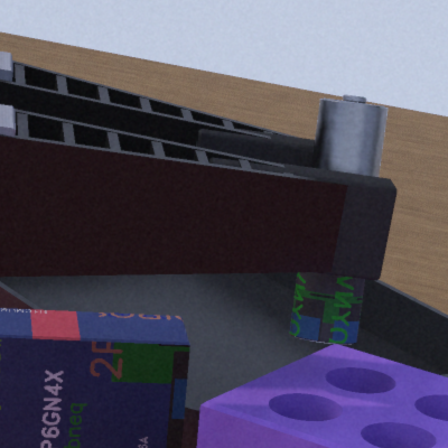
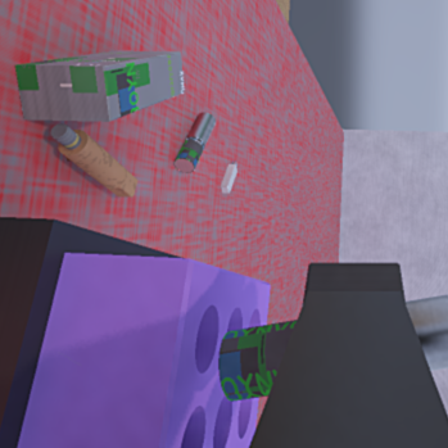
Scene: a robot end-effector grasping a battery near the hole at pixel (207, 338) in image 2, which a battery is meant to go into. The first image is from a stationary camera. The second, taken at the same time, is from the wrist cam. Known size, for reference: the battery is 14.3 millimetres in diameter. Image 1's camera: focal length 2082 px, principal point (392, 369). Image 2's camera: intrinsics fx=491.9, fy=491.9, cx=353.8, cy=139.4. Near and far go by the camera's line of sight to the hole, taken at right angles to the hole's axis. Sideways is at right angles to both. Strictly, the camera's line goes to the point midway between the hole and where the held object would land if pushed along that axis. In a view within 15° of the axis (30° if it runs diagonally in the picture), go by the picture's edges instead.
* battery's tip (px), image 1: (322, 339)
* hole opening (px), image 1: (360, 380)
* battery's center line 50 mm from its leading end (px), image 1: (354, 102)
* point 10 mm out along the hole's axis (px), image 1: (365, 336)
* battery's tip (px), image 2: (230, 365)
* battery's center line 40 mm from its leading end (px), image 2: (410, 336)
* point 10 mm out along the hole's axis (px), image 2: (249, 340)
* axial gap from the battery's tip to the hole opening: 8 mm
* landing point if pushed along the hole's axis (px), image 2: (193, 363)
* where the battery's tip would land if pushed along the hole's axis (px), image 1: (318, 376)
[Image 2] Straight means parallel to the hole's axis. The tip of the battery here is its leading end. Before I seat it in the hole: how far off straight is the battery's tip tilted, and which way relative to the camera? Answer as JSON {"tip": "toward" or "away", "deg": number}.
{"tip": "away", "deg": 6}
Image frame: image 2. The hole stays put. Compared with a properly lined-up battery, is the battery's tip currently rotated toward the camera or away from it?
The tip is rotated 6° away from the camera.
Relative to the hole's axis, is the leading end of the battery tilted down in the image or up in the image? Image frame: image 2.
down
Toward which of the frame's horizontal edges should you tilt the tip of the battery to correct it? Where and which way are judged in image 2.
Toward the top edge
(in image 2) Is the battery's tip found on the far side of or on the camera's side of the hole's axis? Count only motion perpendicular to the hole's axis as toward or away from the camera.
camera's side
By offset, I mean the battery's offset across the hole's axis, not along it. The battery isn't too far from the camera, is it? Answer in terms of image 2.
No, it isn't.
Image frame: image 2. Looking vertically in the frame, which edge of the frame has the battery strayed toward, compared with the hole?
The bottom edge
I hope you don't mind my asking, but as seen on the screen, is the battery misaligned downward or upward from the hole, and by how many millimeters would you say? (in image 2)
Downward, 5 mm
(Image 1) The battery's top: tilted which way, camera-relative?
Away from the camera.
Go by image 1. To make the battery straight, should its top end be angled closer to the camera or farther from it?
It should be angled closer to the camera.
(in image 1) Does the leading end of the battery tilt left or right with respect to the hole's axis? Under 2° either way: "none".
none
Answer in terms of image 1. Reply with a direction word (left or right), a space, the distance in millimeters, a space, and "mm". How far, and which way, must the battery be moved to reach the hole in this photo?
right 9 mm
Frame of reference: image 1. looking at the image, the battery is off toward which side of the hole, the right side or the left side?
the left side
